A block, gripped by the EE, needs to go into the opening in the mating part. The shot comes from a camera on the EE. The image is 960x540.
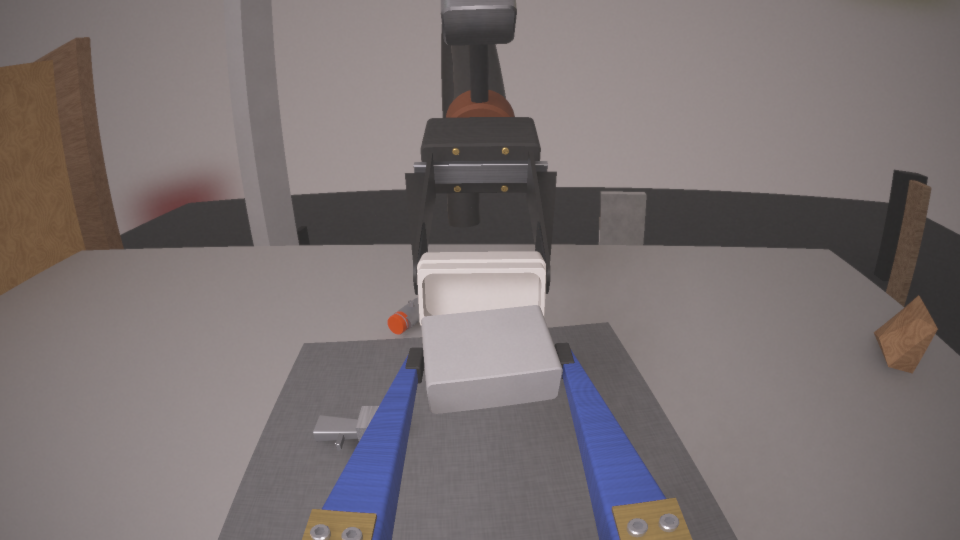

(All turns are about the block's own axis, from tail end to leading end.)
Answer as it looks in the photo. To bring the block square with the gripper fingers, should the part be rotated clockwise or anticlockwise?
Anticlockwise
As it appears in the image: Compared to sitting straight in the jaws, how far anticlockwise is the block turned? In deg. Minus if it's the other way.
-2
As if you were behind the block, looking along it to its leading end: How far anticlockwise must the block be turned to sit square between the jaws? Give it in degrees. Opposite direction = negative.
2
